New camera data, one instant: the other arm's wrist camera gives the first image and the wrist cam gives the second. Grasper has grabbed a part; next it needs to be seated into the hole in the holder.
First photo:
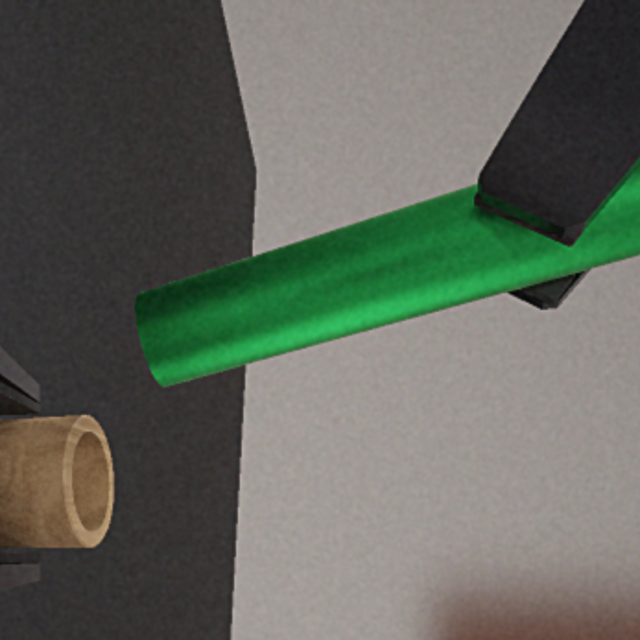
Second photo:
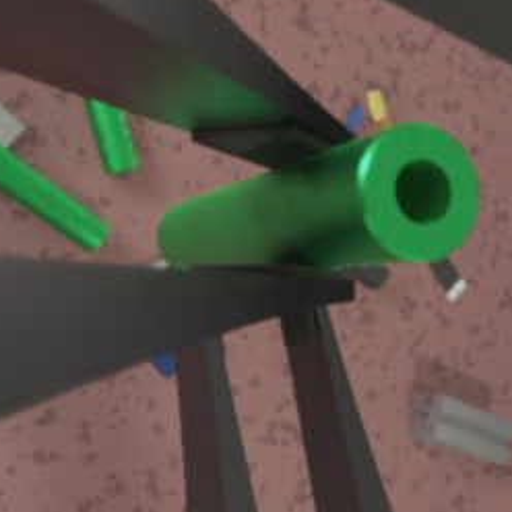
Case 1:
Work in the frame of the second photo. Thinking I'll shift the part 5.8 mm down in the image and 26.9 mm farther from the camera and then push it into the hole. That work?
No. Swing the part's rear end 11.0 deg farther from the camera, pivoting on its tip. Then make that move, and guide it straight in.
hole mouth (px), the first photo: (91, 482)
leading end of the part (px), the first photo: (153, 340)
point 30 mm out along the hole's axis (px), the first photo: (244, 477)
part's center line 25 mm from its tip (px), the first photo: (280, 302)
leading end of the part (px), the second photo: (195, 238)
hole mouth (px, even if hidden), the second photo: (271, 245)
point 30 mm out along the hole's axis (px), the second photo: (334, 233)
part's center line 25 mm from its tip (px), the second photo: (226, 232)
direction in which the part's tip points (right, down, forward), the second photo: [-0.53, -0.01, 0.85]
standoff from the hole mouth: 11.7 mm
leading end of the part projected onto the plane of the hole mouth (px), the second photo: (175, 243)
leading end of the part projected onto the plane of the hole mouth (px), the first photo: (97, 345)
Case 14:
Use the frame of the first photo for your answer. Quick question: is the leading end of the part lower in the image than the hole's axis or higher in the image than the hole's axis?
higher
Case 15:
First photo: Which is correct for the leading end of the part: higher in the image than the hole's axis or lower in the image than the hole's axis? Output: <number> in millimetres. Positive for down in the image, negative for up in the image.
-26.3
